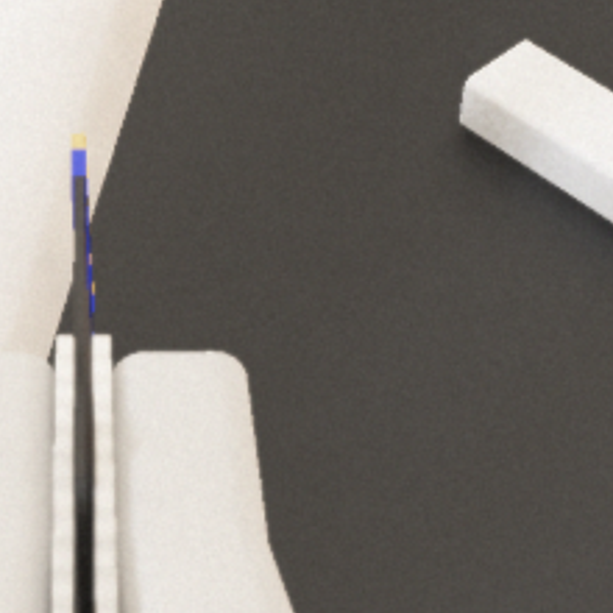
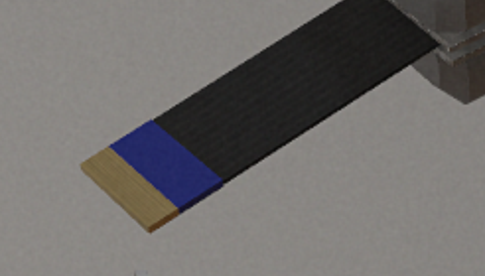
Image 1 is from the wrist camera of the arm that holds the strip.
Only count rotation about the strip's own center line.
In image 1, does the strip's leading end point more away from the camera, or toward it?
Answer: Away
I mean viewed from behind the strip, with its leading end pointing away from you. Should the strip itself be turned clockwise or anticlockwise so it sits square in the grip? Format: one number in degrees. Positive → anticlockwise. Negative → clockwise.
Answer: -2
